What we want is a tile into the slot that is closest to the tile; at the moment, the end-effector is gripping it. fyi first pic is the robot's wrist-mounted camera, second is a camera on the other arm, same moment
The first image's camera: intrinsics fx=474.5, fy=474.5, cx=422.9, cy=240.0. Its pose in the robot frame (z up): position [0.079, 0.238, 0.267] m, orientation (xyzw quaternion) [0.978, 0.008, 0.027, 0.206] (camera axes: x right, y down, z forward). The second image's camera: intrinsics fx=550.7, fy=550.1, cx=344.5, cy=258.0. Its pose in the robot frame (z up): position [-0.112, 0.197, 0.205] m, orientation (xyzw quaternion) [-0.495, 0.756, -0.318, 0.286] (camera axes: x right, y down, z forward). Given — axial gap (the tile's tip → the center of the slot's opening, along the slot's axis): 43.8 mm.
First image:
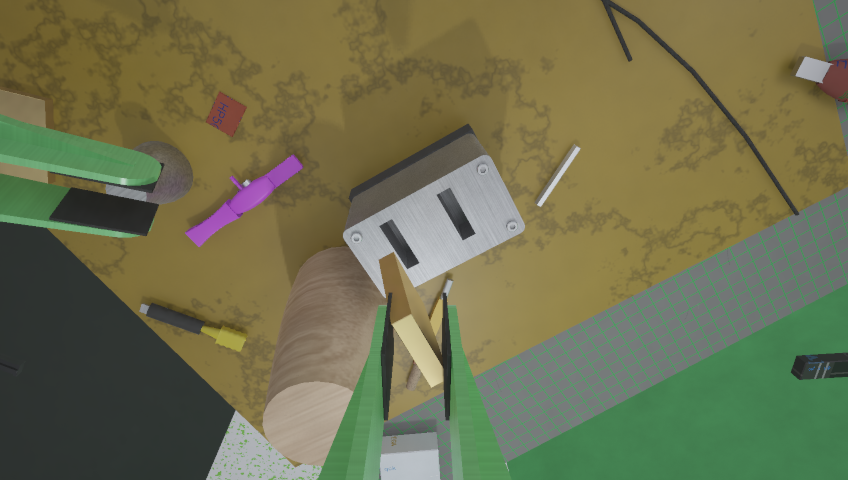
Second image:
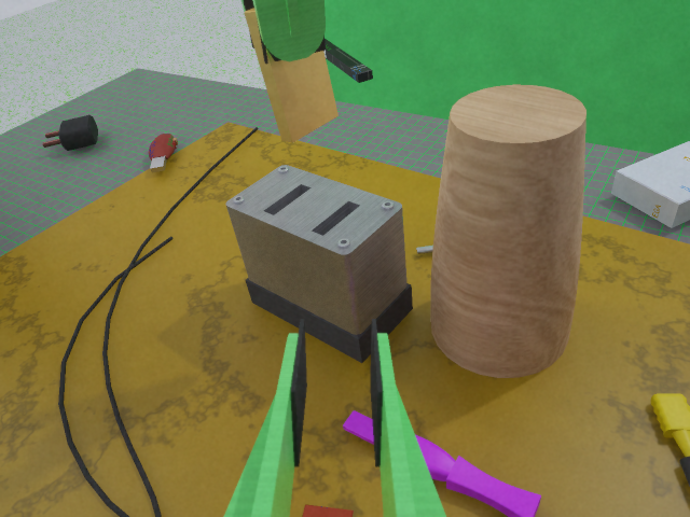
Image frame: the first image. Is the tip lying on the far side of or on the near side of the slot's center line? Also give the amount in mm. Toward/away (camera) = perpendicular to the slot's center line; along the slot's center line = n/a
4.3 mm to the near side
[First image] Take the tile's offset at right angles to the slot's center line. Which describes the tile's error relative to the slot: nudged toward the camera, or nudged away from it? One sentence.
It's nudged toward the camera.
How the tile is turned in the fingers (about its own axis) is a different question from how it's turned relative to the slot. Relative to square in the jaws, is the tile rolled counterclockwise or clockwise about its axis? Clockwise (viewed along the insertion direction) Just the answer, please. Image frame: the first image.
Counterclockwise
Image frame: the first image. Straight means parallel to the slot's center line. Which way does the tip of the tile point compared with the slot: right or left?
Left
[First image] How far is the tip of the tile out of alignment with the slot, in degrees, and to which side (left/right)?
7 degrees, left
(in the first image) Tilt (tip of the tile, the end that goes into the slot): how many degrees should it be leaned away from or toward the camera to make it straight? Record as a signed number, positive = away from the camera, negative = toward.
-3°
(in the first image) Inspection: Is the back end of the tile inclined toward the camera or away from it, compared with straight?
The back end is inclined 3° toward the camera.
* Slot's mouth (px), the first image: (399, 244)
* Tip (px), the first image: (401, 282)
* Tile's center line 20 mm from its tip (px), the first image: (409, 307)
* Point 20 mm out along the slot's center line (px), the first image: (399, 264)
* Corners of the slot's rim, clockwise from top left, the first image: (379, 226), (392, 218), (419, 262), (407, 269)
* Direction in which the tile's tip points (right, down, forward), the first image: [-0.16, -0.35, 0.92]
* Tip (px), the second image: (310, 128)
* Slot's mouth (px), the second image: (336, 217)
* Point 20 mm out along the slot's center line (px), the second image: (330, 178)
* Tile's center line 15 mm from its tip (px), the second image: (301, 90)
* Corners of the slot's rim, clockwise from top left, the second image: (311, 230), (348, 201), (360, 205), (323, 235)
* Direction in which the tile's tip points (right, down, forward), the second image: [0.21, 0.80, 0.56]
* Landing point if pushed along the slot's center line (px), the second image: (326, 220)
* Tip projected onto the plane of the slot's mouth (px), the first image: (401, 236)
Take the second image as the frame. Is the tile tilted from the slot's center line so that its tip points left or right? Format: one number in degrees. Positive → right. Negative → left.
5
